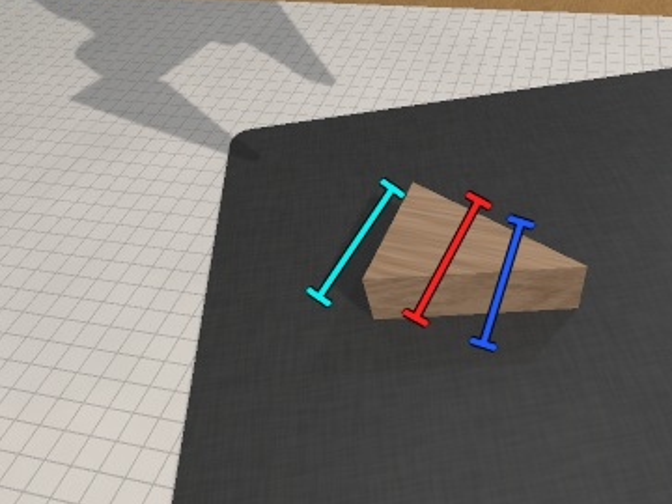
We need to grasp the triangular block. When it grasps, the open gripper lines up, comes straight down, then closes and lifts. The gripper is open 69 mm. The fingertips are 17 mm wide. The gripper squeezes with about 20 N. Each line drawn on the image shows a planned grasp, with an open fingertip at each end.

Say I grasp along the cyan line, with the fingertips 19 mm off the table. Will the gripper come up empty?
Yes.
